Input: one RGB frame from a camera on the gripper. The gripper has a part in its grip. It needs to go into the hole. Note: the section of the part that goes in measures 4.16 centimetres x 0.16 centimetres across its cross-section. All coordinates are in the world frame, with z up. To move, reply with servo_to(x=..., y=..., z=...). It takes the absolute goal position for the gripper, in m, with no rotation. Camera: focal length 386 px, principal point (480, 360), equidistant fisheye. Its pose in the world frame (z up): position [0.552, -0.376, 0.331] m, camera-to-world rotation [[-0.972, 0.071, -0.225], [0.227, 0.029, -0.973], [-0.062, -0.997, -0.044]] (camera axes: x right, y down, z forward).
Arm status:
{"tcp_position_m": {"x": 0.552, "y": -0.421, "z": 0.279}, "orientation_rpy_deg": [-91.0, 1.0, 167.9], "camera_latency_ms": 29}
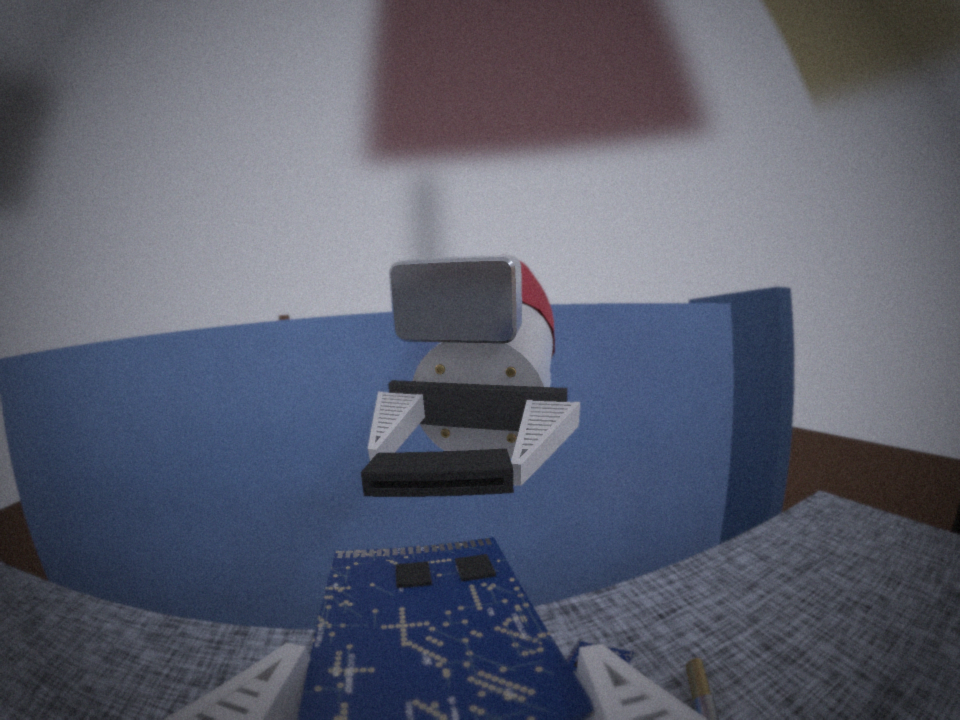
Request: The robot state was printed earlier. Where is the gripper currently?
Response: {"x": 0.552, "y": -0.421, "z": 0.279}
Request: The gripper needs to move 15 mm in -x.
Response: servo_to(x=0.537, y=-0.421, z=0.279)
